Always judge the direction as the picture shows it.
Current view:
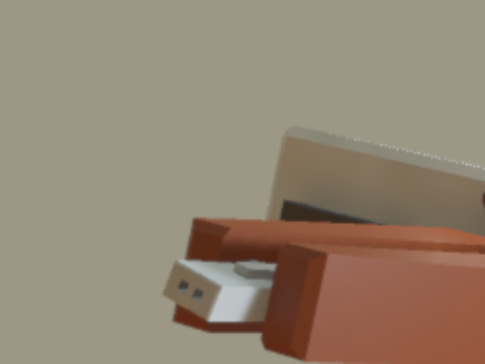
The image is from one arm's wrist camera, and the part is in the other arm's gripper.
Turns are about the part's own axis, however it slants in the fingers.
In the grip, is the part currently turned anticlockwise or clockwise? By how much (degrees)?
11.9 deg clockwise
